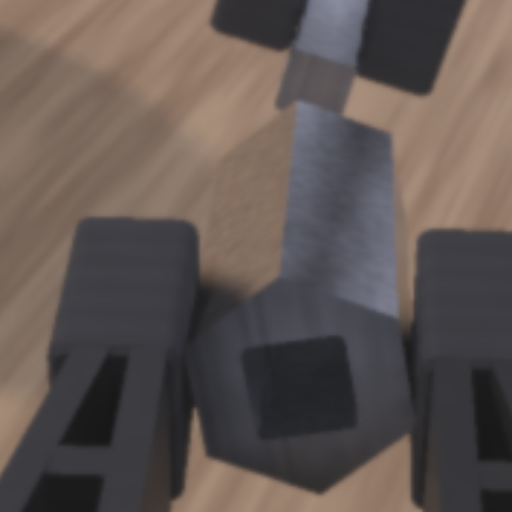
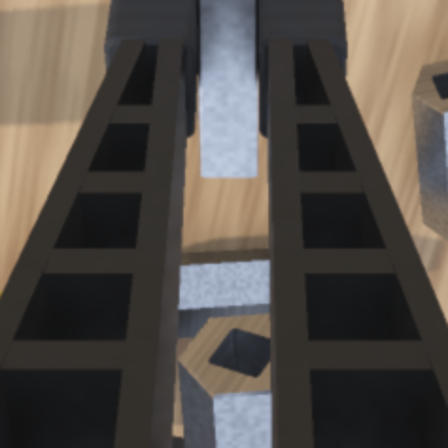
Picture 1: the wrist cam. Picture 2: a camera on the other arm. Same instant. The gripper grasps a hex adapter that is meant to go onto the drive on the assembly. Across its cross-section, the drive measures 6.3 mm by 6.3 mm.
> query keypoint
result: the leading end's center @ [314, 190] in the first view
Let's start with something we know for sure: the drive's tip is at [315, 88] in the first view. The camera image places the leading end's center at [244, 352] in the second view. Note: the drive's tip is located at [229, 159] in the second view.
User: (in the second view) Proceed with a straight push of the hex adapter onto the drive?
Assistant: No. Tilt the hex adapter's back end 2.7 degrees left and 4.0 degrees away from the camera, pivoting on its leading end. Turn it 26.6 degrees clockwise, as seen from its back end. Move the hex adapter 1.7 mm left and 2.3 mm away from the camera. Then push it straight on.
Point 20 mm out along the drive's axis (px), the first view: [293, 179]
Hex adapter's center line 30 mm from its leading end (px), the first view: [302, 365]
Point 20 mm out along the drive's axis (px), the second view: [230, 301]
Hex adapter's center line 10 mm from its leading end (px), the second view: [248, 420]
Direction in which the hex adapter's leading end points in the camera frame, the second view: [-0.05, -0.94, -0.34]
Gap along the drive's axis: 25.5 mm
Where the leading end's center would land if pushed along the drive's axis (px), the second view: [244, 171]
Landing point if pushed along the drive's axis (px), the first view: [339, 72]

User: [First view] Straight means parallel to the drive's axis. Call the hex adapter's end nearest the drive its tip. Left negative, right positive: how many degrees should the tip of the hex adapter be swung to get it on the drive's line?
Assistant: 3.0°
